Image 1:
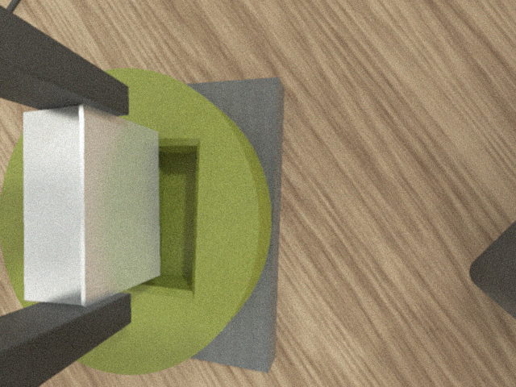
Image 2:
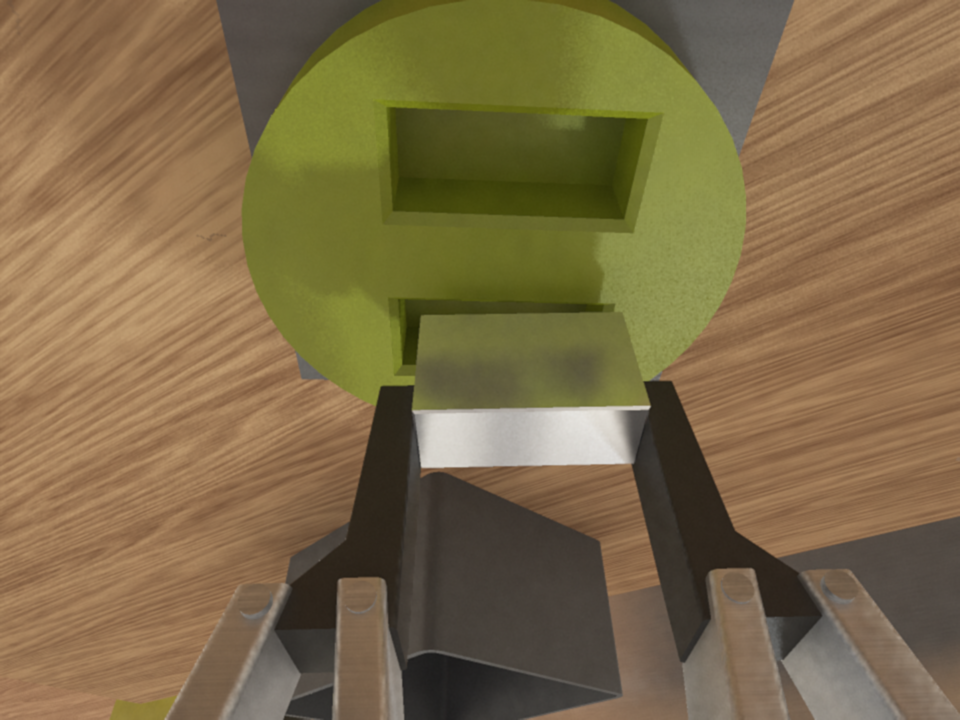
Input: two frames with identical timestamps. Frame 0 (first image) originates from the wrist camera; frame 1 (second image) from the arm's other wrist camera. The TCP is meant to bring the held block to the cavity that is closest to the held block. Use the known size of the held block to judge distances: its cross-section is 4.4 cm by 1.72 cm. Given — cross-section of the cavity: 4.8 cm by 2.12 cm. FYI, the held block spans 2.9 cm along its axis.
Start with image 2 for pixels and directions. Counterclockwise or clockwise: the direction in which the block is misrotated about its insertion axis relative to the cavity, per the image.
counterclockwise
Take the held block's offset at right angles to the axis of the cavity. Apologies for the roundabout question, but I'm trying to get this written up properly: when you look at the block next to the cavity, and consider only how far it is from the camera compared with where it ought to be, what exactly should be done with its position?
Move it farther from the camera
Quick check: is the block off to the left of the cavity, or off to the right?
It's off to the right.
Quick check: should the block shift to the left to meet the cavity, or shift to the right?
It should shift to the left.
